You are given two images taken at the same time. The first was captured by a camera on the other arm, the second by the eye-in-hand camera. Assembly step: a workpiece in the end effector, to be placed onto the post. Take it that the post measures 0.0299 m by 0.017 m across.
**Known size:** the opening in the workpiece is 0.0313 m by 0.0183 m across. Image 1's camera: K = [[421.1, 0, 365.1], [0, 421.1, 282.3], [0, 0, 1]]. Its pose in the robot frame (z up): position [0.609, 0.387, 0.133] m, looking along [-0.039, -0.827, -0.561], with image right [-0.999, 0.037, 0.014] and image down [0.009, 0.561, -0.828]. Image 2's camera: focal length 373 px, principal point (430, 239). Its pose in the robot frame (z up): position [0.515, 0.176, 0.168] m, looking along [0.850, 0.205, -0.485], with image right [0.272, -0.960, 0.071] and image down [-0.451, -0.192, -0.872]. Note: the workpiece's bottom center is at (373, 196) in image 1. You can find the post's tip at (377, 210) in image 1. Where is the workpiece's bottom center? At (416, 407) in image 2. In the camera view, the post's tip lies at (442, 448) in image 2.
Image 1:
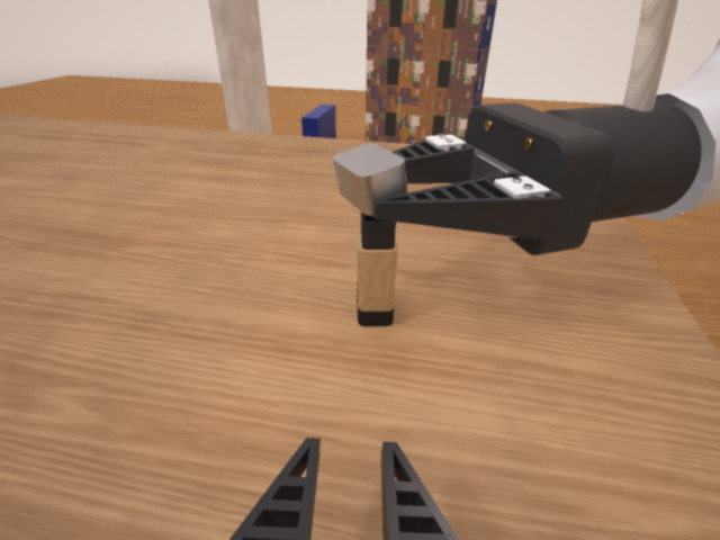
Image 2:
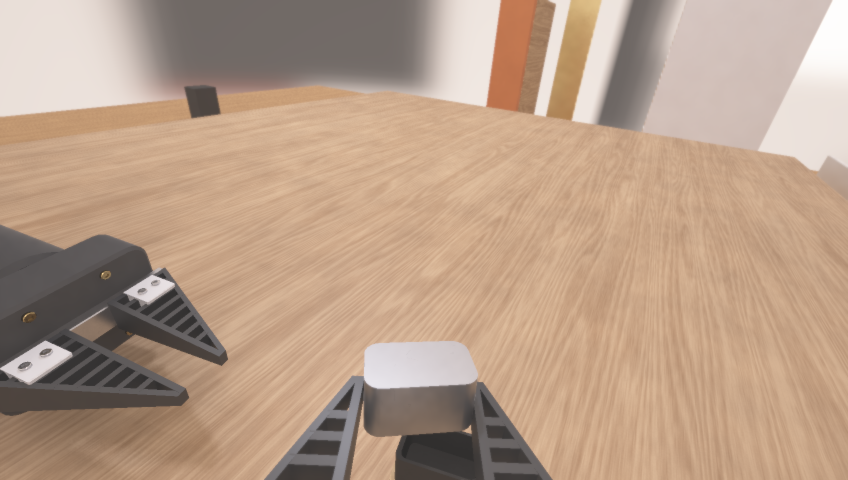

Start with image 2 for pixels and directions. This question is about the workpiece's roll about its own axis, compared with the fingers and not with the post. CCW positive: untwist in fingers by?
-8°
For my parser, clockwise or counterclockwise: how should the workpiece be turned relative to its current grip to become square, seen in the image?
clockwise
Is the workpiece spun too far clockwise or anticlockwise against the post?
anticlockwise
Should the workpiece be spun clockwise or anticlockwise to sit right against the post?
clockwise
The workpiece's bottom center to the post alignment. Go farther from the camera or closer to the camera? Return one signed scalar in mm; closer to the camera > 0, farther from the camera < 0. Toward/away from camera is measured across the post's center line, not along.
+5
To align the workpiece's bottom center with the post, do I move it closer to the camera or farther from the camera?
Closer
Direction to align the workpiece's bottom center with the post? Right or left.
Right
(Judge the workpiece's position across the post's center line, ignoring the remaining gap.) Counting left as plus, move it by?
-10 mm
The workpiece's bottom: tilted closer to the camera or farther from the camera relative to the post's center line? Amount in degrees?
Closer, 11°
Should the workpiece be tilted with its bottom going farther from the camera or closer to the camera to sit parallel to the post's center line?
Farther
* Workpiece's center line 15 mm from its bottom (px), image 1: (368, 166)
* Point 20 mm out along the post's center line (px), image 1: (378, 173)
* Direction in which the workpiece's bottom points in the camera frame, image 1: [0.16, 0.78, 0.60]
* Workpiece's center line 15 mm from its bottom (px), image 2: (419, 371)
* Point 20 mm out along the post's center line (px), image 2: (447, 410)
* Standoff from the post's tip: 13 mm
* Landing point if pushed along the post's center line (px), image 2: (414, 430)
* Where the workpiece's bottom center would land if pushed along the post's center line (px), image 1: (372, 220)
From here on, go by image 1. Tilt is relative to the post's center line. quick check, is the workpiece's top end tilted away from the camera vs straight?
no
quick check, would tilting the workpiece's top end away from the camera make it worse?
no
